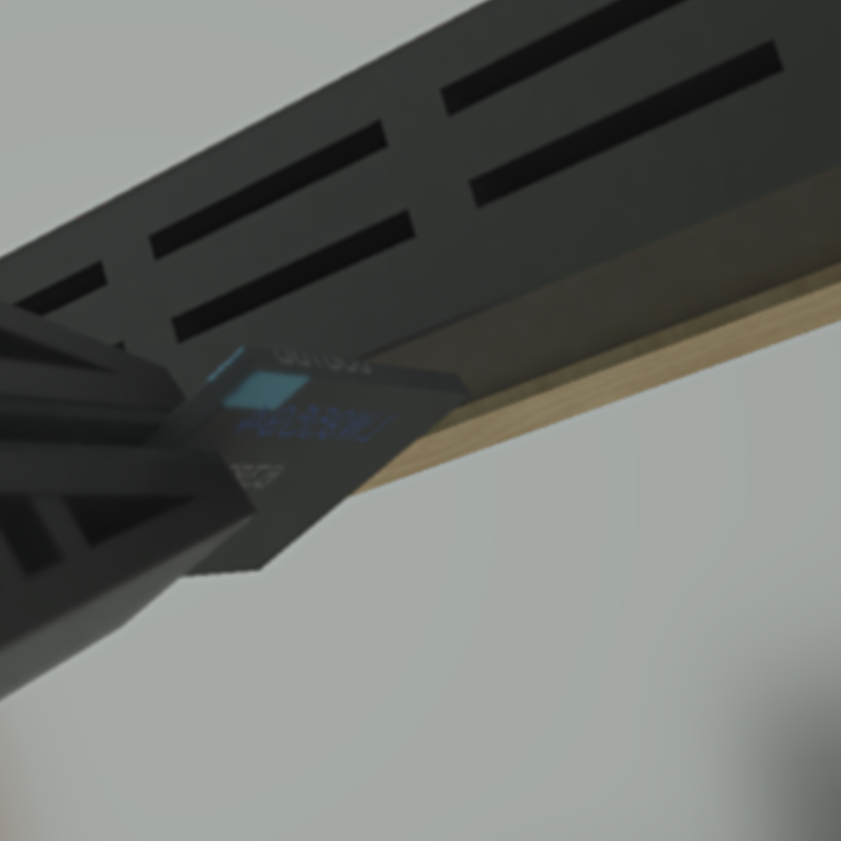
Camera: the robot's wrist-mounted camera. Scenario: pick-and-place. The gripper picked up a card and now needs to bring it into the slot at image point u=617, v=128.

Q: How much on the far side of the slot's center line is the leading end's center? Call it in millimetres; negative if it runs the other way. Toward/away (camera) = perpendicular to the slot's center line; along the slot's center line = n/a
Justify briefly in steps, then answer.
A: Leading end at (355, 476), slot at (617, 128)
Gap along the axis ≈ 2.0 mm
Pushed straight in, it lands at (367, 476)
Its miss has a component of 155.1 px to the far side
Scale that way ≈ 11.8 px/mm
Offset = 155.1 / 11.8 = 13.1 mm
Answer: 13.1
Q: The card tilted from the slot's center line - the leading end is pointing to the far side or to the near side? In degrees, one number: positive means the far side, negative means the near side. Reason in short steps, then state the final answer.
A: If it were straight, the card would be seen about 27° from end-on
It's seen about 28° from end-on
Its rear end leans 28 - 27 = 1° to the far side, so its leading end points to the near side
Answer: -1
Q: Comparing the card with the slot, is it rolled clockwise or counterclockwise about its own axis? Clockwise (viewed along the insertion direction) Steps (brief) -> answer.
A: Across its leading end, its midline runs from (348, 466) to (362, 486)
Matched to the slot, that would run from (352, 464) to (359, 488)
So it's rolled about 19° counterclockwise
Answer: Counterclockwise
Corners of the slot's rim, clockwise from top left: (467, 180), (773, 38), (784, 70), (476, 209)
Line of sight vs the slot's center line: 22°
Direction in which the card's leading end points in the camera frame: [0.58, -0.01, 0.81]
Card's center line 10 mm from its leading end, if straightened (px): (294, 475)
